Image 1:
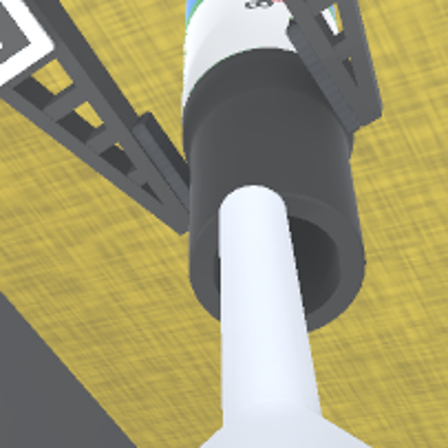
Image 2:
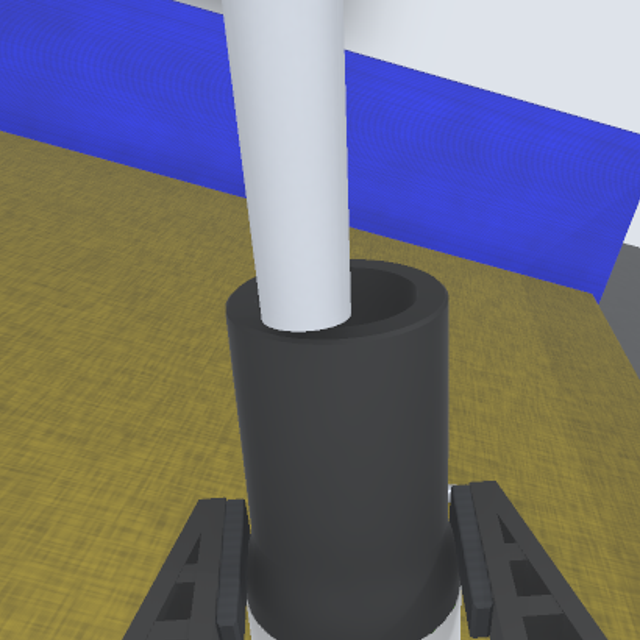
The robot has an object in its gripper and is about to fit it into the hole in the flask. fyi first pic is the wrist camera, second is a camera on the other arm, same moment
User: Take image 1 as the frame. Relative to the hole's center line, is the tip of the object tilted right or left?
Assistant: Left

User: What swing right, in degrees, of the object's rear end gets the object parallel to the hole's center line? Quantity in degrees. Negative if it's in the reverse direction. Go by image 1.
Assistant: -1.6

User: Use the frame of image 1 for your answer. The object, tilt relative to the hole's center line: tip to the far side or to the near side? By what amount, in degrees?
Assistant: 2.5° to the near side

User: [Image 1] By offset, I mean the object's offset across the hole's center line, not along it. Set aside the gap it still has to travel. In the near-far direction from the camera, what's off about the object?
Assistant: It's too near the camera.

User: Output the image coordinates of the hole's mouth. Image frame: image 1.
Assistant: [277, 270]

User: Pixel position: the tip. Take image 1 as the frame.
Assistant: [252, 213]

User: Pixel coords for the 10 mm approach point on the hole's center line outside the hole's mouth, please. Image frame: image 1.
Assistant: [280, 313]

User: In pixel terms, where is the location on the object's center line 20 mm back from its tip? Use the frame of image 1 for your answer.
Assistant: [261, 309]

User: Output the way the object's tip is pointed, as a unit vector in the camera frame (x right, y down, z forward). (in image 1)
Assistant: [-0.08, -0.69, 0.72]

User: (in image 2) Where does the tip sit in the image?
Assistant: [306, 315]

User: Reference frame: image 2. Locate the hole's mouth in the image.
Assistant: [337, 294]

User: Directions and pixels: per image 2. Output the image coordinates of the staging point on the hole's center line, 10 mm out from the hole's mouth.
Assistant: [332, 208]

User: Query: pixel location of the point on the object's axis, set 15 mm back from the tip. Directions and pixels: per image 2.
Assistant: [295, 163]

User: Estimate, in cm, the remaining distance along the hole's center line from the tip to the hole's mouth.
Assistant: 0.2 cm

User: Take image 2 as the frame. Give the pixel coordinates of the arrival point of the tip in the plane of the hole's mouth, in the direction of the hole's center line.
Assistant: [308, 335]

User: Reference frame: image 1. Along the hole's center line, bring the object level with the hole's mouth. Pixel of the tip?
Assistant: [252, 204]

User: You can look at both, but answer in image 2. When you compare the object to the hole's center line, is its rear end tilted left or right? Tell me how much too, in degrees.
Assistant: 0.0°
